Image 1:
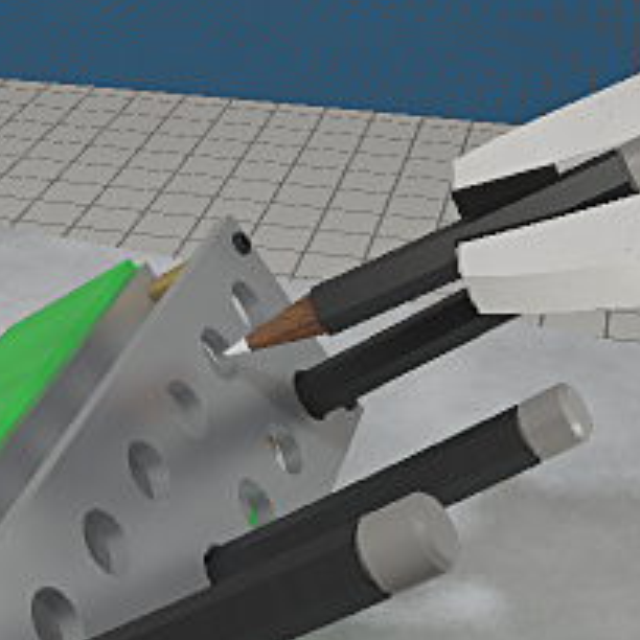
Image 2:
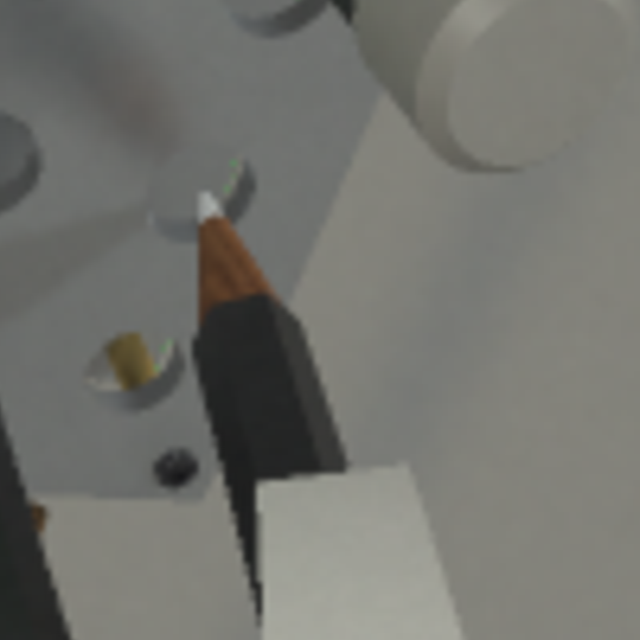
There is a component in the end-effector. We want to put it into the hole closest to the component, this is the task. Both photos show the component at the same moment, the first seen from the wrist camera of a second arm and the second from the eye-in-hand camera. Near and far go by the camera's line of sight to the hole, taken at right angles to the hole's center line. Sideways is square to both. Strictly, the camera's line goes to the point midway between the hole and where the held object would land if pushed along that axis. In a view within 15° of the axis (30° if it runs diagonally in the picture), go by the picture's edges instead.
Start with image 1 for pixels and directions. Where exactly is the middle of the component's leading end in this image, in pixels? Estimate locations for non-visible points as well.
(226, 354)
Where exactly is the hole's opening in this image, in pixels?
(219, 354)
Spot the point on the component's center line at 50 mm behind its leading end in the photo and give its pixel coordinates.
(468, 245)
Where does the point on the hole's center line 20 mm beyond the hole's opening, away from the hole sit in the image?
(306, 308)
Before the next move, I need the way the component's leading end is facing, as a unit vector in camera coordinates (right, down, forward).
[-0.86, 0.41, 0.31]
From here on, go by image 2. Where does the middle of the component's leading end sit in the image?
(204, 196)
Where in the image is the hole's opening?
(200, 194)
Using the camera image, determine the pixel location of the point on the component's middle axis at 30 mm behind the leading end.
(268, 413)
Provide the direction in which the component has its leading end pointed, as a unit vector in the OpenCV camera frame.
[-0.14, -0.75, 0.65]
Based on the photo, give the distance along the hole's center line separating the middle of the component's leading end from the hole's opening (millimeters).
1.5 mm
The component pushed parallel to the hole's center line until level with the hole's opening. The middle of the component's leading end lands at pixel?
(200, 188)
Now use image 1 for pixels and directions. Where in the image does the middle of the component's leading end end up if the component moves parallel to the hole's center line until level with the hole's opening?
(219, 357)
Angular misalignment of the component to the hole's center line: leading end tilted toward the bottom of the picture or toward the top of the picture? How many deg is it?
Up, 4°
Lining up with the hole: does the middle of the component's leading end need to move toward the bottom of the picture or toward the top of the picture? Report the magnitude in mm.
Up, 0.5 mm
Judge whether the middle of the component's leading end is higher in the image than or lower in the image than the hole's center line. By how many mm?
Lower, 0.5 mm
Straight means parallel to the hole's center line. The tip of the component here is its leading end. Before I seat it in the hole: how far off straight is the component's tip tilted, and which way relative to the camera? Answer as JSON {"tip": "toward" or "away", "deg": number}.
{"tip": "toward", "deg": 7}
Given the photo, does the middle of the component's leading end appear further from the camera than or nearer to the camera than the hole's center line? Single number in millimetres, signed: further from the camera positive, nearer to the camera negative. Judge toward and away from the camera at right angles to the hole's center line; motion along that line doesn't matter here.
-0.6
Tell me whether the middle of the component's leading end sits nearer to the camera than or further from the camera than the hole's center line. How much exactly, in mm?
Nearer, 0.6 mm
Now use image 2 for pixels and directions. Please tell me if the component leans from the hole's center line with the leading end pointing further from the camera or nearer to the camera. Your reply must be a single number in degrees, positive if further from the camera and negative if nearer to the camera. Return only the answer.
0
